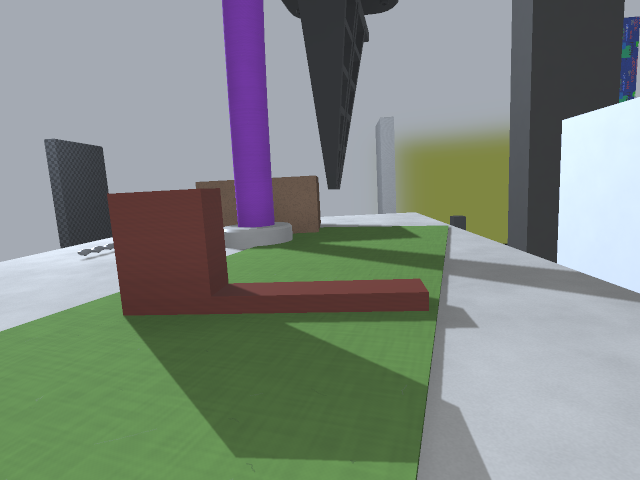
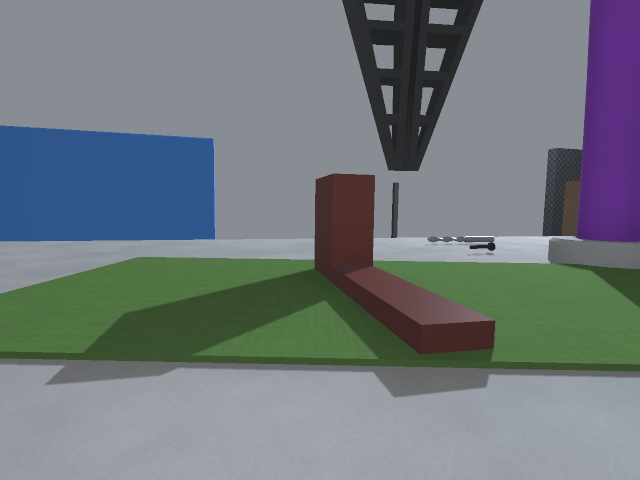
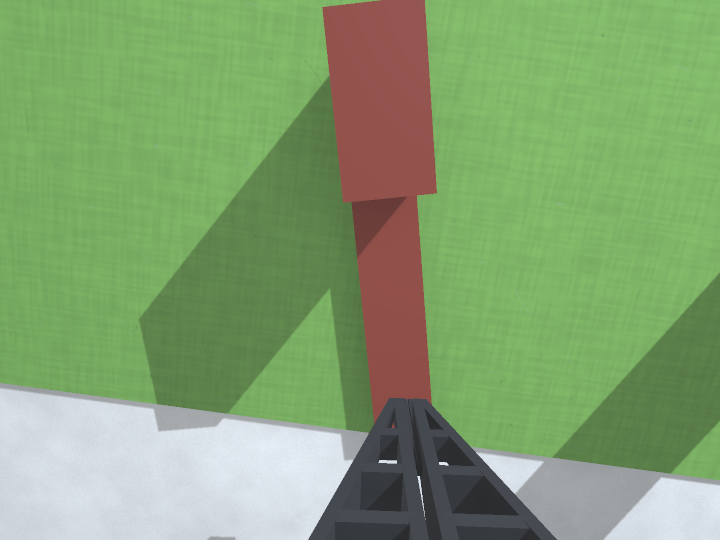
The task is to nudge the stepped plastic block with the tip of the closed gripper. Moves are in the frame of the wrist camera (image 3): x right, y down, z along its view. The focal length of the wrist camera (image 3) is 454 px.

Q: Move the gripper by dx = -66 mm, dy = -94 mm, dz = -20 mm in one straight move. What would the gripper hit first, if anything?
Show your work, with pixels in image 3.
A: Path of the gripper's tip: [407, 403] to [180, 89]
Height above the table: 62 mm to 62 mm
Nothing is in the way.
Answer: Nothing
